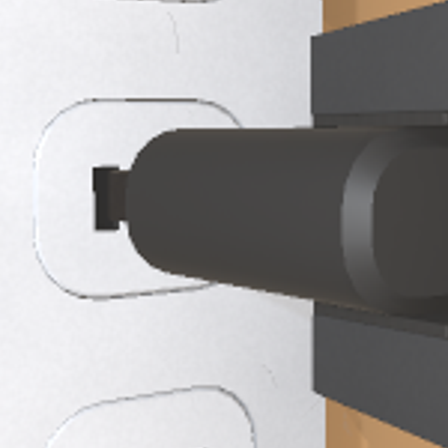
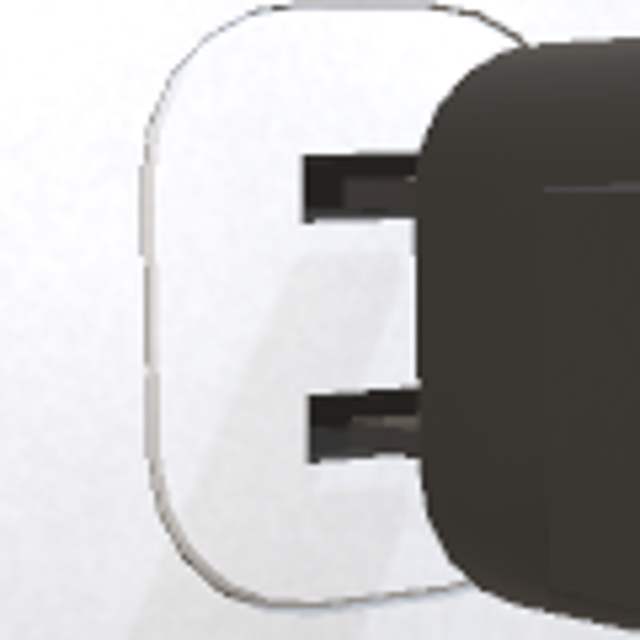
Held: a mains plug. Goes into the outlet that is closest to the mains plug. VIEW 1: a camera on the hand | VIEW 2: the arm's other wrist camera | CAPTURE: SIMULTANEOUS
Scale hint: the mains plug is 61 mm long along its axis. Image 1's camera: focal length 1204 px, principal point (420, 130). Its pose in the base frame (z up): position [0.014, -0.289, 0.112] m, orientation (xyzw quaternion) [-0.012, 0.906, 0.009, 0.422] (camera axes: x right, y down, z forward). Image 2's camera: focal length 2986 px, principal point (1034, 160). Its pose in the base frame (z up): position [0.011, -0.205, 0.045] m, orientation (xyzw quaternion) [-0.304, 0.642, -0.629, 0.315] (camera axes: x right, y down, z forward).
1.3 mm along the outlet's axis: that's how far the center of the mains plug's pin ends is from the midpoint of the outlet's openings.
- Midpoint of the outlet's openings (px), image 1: (151, 196)
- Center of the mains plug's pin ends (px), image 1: (157, 193)
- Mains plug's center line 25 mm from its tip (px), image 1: (260, 201)
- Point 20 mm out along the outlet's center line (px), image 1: (229, 202)
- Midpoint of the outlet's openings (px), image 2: (376, 304)
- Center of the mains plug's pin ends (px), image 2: (396, 310)
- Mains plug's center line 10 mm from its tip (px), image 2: (490, 317)
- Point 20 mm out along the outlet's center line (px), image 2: (572, 317)
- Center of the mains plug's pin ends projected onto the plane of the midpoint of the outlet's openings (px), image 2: (385, 309)
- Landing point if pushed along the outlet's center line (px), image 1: (153, 192)
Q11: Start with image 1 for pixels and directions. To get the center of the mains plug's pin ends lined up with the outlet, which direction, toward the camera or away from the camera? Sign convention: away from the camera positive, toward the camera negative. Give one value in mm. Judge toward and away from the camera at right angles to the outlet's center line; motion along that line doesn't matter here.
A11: 0
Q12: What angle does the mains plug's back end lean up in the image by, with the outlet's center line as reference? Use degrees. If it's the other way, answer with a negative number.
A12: 0
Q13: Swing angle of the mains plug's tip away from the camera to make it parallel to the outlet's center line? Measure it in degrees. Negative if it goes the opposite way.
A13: 0
